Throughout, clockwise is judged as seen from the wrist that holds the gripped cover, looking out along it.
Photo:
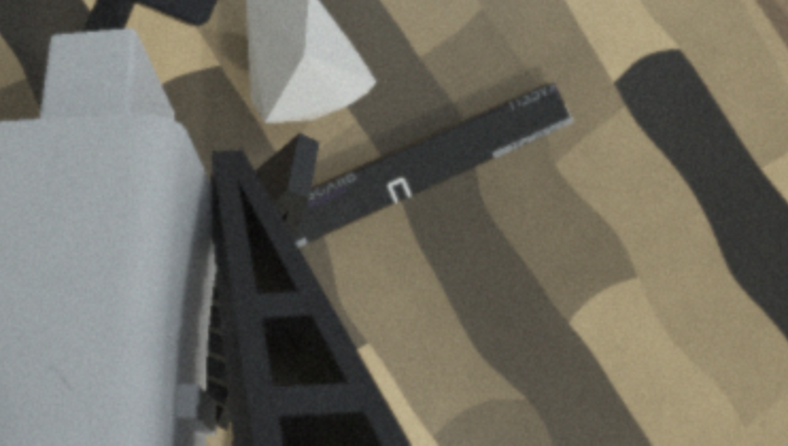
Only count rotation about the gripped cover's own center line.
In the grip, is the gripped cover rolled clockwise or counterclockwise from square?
counterclockwise

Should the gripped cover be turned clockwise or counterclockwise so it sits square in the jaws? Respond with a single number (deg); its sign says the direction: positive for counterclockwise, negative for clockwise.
-13
